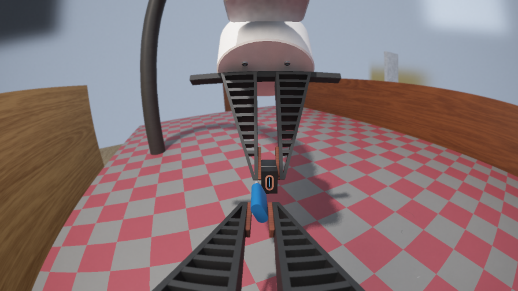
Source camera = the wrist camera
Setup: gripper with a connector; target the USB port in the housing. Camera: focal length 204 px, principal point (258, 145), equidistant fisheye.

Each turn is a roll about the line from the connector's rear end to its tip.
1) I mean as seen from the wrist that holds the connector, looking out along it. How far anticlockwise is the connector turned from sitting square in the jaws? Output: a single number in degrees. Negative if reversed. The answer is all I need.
+27
